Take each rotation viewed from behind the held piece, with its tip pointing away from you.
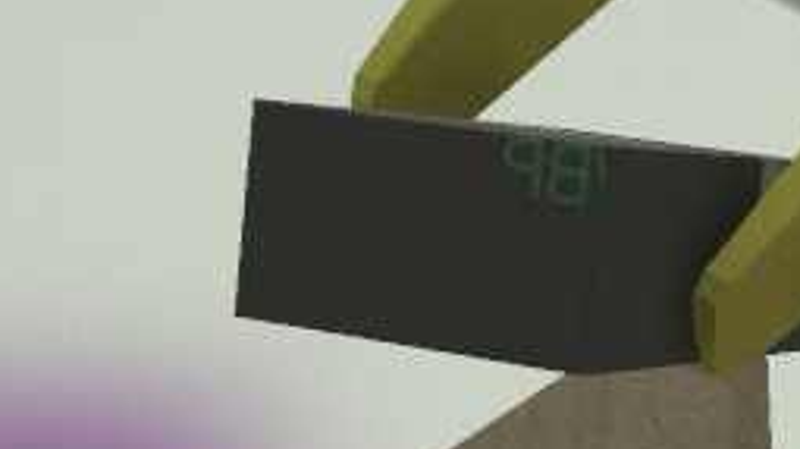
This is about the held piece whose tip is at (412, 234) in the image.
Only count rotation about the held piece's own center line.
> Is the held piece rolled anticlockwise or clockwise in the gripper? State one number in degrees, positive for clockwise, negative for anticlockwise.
19
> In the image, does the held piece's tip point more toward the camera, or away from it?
toward
